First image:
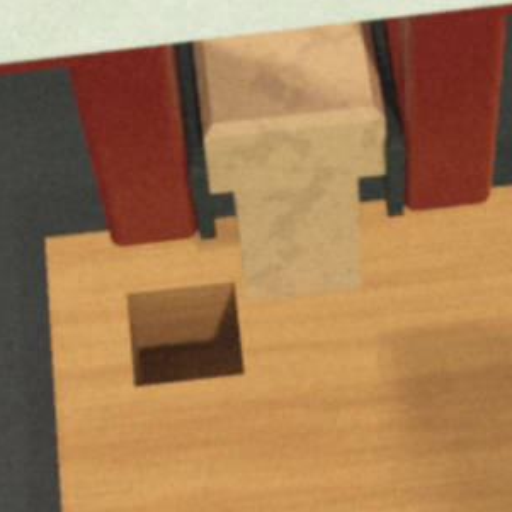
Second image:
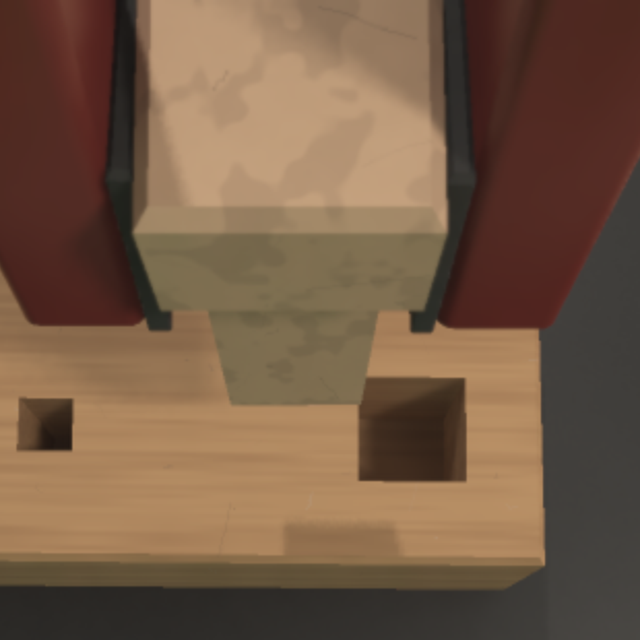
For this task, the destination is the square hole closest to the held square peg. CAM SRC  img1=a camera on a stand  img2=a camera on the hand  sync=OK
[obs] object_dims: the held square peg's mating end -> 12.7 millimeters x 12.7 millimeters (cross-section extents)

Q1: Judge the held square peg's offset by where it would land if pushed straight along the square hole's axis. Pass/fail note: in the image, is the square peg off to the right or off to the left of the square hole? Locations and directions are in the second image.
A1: Off to the left
